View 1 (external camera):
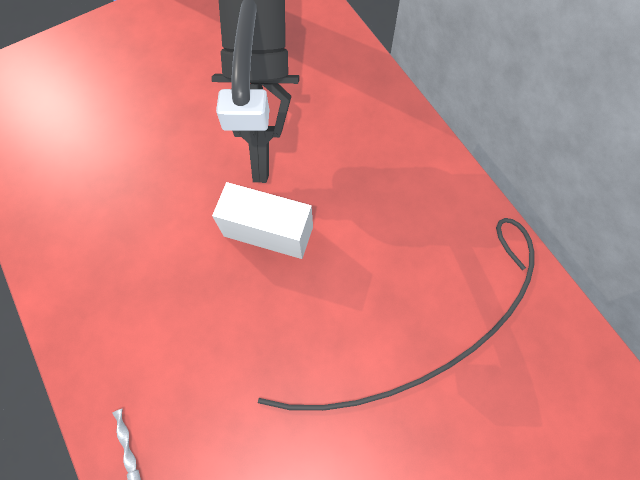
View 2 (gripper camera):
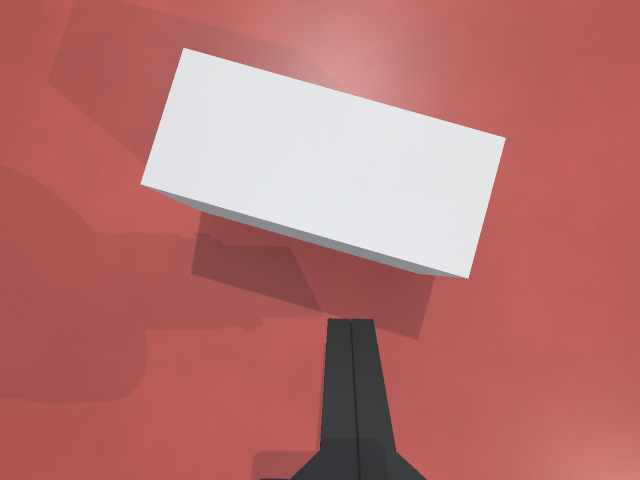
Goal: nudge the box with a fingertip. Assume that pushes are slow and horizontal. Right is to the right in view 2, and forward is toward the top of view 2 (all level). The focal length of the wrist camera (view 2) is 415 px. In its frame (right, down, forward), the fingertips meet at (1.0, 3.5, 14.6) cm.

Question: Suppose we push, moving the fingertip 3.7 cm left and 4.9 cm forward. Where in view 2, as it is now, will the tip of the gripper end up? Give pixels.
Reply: (244, 200)

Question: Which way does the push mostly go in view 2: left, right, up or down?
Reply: up

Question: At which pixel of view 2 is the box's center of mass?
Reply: (323, 181)

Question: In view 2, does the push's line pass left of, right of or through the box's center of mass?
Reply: Left of it

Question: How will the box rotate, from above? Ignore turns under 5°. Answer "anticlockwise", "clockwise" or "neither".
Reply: clockwise

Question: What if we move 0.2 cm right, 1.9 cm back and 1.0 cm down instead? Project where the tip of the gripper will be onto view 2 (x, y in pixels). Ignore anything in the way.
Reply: (351, 386)

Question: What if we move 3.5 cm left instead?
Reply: (249, 338)

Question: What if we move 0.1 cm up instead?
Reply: (349, 339)

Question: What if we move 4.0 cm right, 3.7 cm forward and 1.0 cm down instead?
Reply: (453, 235)

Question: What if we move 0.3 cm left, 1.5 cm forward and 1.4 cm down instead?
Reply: (337, 292)

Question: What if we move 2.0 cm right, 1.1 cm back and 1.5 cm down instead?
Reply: (399, 362)
